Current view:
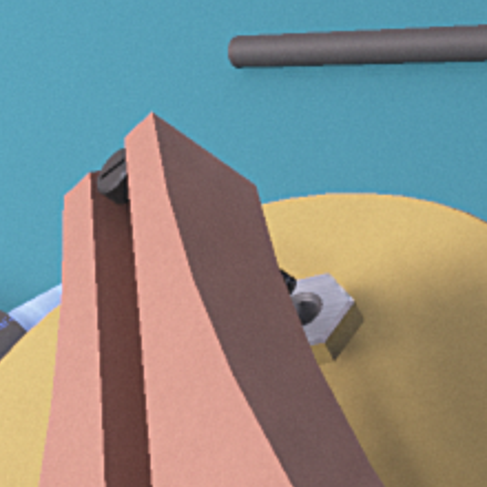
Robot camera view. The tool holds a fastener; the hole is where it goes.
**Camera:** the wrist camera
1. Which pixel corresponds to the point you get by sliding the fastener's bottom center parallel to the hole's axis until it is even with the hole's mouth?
(293, 298)
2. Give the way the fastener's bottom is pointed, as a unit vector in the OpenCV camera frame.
[0.80, 0.52, 0.31]
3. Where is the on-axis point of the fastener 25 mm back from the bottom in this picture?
(115, 170)
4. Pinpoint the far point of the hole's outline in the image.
(291, 299)
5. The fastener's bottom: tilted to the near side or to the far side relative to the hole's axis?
Near side
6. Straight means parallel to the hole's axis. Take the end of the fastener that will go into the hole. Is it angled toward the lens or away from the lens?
Toward the lens
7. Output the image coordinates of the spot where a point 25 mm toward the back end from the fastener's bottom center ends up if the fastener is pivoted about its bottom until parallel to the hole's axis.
(194, 118)
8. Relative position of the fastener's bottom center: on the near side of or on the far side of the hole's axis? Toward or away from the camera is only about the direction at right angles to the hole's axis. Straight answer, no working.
Far side
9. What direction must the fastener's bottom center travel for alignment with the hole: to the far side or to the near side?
Near side
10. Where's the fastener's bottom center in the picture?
(287, 288)
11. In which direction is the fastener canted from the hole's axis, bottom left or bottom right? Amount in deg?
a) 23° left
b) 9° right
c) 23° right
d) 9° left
c
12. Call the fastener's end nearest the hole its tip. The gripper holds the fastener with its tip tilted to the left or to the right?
The tip is tilted to the right.
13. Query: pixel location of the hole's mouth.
(297, 310)
